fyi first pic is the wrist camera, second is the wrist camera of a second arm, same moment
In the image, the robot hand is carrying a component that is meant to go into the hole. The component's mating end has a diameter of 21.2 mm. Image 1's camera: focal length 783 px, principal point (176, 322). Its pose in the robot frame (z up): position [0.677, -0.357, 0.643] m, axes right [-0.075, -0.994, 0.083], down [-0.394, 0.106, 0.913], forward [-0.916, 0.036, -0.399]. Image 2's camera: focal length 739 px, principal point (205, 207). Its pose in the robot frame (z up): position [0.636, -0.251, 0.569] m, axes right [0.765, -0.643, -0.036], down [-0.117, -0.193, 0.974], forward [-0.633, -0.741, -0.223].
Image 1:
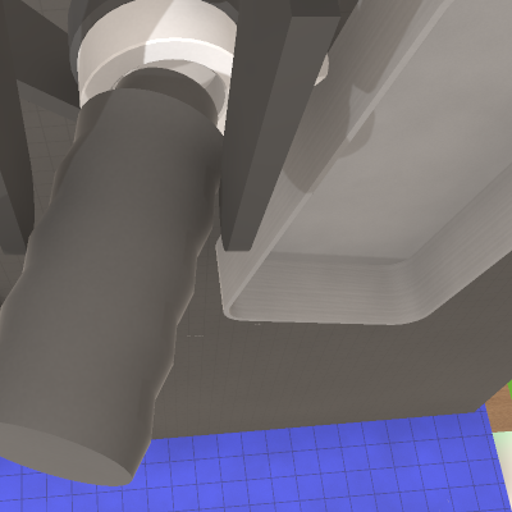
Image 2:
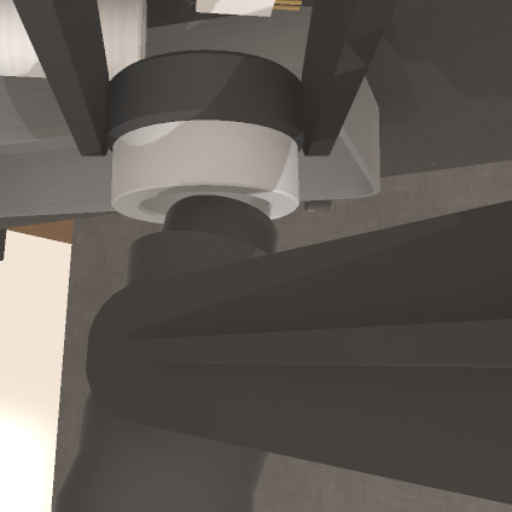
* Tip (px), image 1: (167, 105)
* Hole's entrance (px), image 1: (166, 104)
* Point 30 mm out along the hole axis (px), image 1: (182, 229)
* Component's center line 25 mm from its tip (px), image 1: (131, 208)
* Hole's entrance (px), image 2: (205, 207)
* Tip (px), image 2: (222, 224)
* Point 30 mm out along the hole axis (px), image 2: (205, 370)
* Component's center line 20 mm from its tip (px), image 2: (199, 324)
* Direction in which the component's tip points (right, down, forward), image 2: [0.21, -0.85, 0.49]
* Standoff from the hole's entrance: 3.7 mm
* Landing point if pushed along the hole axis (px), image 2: (222, 204)
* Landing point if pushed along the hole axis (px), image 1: (165, 90)
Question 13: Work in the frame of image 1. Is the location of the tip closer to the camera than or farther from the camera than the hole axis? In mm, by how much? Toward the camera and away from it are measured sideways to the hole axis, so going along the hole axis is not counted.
4.2 mm closer
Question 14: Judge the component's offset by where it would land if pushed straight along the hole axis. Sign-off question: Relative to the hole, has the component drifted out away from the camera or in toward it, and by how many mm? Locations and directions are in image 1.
In toward the camera, 4.2 mm
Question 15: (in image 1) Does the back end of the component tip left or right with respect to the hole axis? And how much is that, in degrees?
20.8° left
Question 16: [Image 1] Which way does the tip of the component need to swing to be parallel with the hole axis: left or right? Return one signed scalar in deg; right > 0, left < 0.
-20.8
